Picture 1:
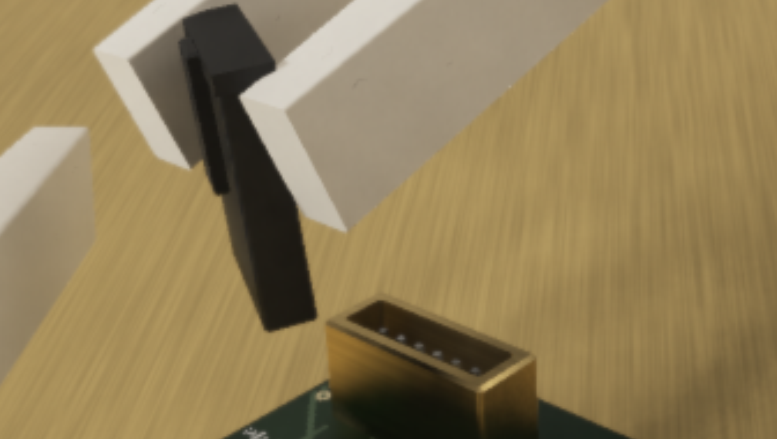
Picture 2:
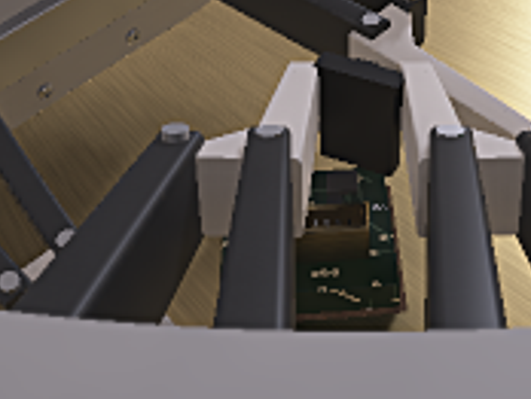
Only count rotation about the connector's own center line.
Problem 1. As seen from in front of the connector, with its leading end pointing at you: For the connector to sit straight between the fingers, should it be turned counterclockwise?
no
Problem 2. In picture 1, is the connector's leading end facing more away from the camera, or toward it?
away
